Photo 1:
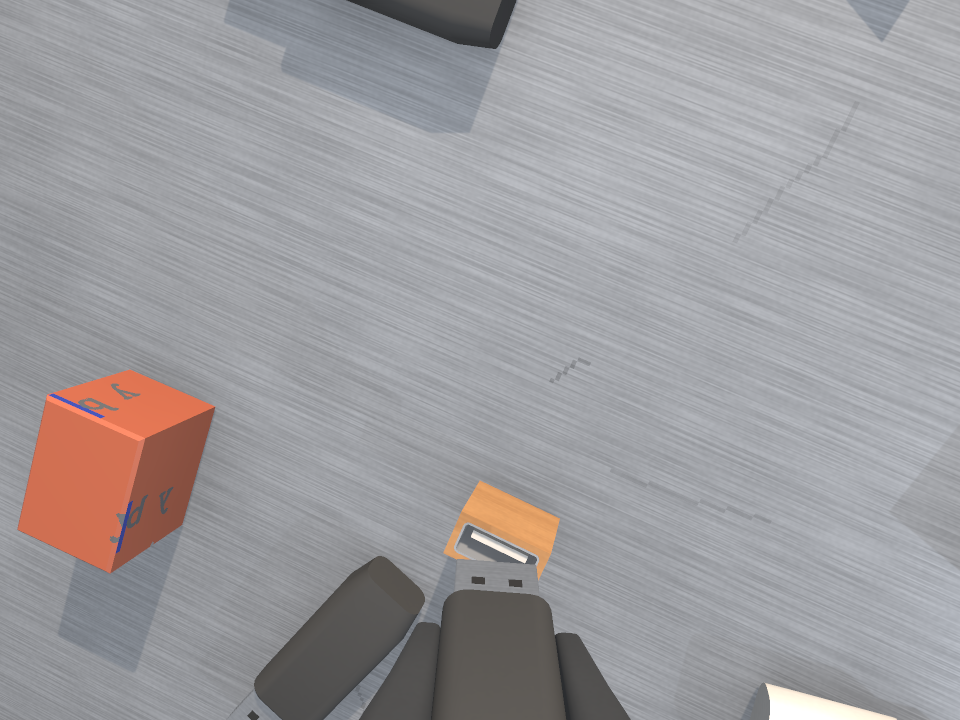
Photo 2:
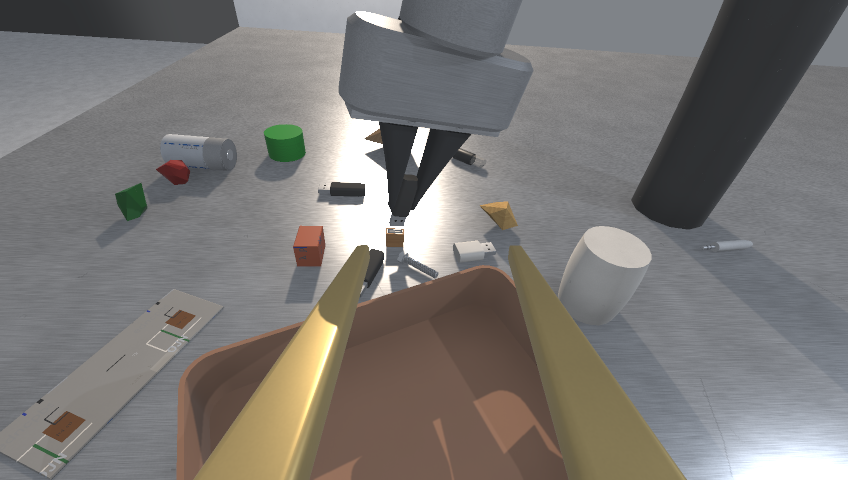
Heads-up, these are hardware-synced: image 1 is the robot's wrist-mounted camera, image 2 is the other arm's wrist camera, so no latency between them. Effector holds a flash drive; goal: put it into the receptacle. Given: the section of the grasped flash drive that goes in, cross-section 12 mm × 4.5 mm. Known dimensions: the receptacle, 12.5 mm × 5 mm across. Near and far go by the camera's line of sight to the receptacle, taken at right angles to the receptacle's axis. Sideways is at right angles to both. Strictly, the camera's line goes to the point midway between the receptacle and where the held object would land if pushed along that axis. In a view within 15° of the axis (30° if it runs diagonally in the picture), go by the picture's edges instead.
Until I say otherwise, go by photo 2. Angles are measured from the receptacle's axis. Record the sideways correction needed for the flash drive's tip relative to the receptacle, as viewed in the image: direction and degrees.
Right, 12°
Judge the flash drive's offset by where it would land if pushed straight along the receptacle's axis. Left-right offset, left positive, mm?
-1.0 mm
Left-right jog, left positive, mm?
1.0 mm
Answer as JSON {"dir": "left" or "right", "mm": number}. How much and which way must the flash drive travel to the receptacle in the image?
{"dir": "left", "mm": 1.0}
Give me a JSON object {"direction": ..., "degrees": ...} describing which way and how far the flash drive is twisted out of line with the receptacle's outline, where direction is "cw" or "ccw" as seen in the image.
{"direction": "ccw", "degrees": 17}
